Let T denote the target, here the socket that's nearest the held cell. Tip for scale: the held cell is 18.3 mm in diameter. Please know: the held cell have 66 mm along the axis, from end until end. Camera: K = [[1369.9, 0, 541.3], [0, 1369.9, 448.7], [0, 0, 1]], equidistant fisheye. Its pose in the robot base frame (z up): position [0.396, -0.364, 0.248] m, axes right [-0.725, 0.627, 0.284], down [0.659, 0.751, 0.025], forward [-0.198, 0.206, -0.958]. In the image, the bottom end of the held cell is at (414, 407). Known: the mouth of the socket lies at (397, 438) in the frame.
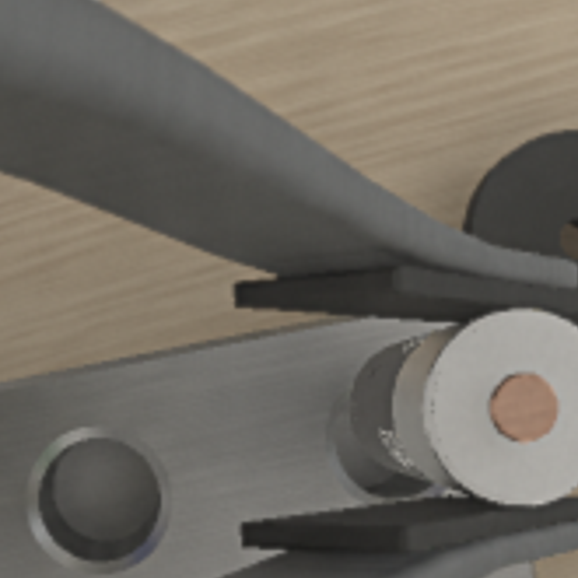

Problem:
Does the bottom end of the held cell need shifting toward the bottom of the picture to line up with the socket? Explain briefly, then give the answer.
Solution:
Tip at (414, 407), socket at (397, 438)
Gap along the axis ≈ 22.2 mm
Pushed straight in, it lands at (386, 407)
Its miss has a component of 31.2 px toward the top of the picture
Scale that way ≈ 6.5 px/mm
Offset = 31.2 / 6.5 = 4.8 mm
Answer: yes
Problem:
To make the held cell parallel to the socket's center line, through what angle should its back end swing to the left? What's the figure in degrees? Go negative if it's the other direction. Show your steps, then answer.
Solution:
Tip at (414, 407)
50 mm back along its center line: (488, 407)
If it were straight, that would be at (509, 404)
The difference has a component of 20.4 px to the left
At about 9.45 px/mm, that's 20.4 / 9.45 = 2.2 mm
Its back end leans asin(2.2 / 50) = 3° that way, so its tip points to the right
Answer: -3
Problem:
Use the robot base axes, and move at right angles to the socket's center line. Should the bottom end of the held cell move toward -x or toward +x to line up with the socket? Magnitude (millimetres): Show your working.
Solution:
Move to the right ≈ 1.7 mm, along [-0.76, 0.65, 0.00]
Move toward the bottom of the picture ≈ 4.8 mm, along [0.65, 0.76, 0.00]
x: 1.7 × -0.76 + 4.8 × 0.65 = 1.8 mm
Answer: 1.8 mm +x
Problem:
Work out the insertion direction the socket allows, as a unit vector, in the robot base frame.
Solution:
[0.00, 0.00, -1.00]
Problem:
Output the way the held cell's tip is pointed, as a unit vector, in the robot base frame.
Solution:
[-0.04, 0.02, -1.00]
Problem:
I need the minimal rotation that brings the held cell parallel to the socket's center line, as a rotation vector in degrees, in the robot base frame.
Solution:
[-1, -2, 0]
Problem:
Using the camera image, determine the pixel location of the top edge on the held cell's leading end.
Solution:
(414, 341)
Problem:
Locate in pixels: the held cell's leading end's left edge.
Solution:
(348, 407)
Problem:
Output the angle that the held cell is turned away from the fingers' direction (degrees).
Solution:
41
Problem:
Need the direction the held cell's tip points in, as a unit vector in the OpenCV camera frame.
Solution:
[-0.24, -0.03, 0.97]
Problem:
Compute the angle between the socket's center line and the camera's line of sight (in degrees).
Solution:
11
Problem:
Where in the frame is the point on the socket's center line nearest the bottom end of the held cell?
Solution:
(426, 441)
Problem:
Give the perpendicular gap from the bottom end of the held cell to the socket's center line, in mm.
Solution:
5.1
